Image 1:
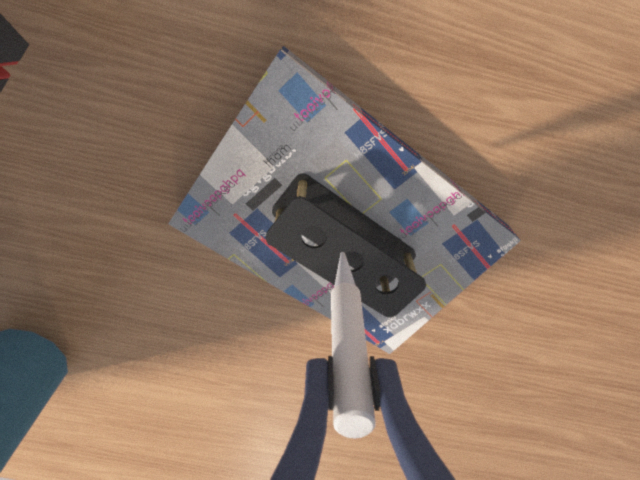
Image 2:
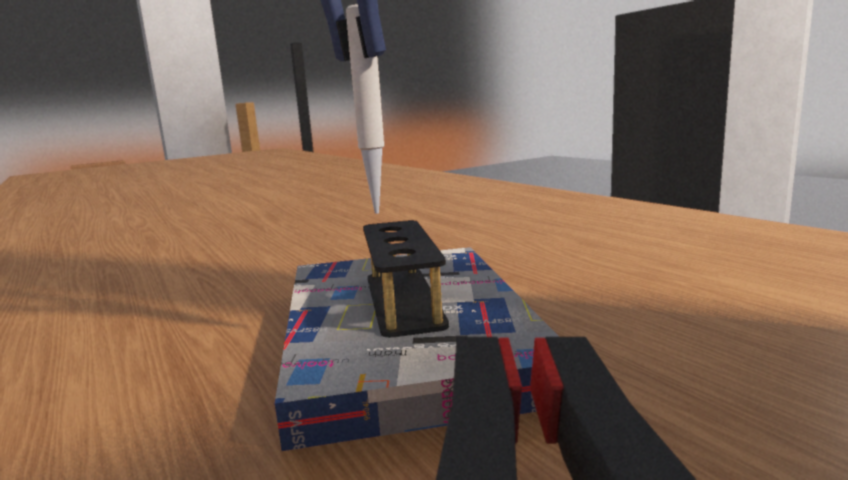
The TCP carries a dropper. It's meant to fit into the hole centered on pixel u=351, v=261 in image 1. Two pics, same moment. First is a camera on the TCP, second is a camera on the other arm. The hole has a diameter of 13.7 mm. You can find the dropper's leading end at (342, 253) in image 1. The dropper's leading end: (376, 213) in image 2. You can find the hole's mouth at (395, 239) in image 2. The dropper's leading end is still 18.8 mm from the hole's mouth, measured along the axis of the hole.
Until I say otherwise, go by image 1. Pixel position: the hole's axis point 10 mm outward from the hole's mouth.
(352, 272)

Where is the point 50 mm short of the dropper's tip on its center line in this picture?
(347, 321)

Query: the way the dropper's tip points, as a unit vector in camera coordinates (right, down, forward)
[0.01, -0.50, 0.86]

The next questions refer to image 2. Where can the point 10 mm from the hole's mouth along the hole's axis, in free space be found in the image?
(394, 221)

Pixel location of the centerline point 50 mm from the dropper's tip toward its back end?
(368, 111)

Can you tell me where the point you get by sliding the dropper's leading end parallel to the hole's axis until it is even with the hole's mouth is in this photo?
(379, 249)

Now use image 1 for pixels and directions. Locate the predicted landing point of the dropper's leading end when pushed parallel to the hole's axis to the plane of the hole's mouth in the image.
(341, 234)

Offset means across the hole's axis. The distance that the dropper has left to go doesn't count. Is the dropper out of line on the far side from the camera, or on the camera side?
On the camera side, 17.8 mm.

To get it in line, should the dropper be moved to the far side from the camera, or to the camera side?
To the far side from the camera, 17.8 mm.

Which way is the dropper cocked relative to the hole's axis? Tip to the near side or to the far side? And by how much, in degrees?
0 deg

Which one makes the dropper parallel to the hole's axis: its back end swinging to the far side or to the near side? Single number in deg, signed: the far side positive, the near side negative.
0
